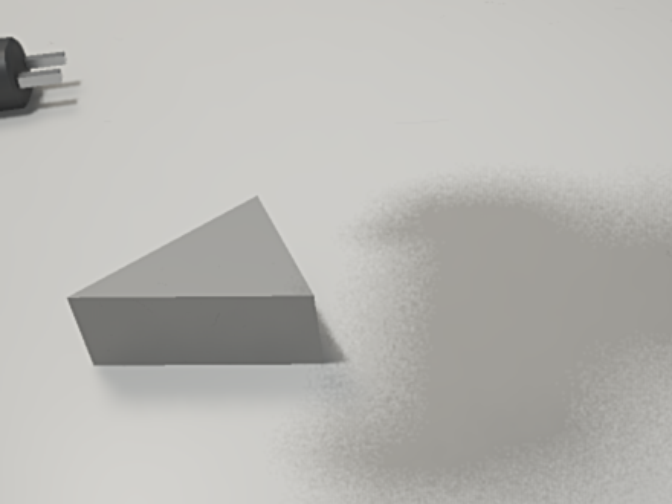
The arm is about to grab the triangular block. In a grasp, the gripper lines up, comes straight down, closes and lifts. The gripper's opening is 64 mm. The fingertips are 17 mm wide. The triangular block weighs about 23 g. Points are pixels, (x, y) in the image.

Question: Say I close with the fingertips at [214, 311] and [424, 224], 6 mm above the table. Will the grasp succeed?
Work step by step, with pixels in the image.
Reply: Way in: a finger hits the triangular block at [210, 284].
Answer: No.
